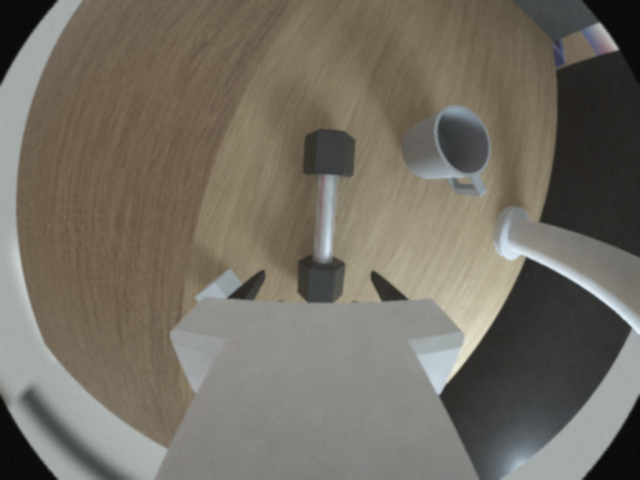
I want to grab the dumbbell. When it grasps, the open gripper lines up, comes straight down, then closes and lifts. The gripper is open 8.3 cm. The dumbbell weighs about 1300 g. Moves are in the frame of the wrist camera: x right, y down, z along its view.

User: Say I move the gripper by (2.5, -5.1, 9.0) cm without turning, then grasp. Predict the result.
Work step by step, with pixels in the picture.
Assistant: Open fingertips: (304, 219) and (373, 220)
Their height above the table: 2.1 cm
Way in: clear.
The fingers overlap it by 1.6 cm from their tips.
Width at the pads: 2.3 cm
Once gripped, the pads press on it head-on.
Weight: about 1300 g
Center of mass: (325, 219), 0.2 cm horizontally from the middle of where it's gripped
The pads can hold that.
Answer: It's held firmly, and lifts cleanly.

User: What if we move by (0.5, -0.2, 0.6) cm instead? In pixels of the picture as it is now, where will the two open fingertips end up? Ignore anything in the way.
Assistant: (273, 270) and (375, 271)

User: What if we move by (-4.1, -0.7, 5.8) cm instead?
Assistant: (241, 258) and (318, 259)
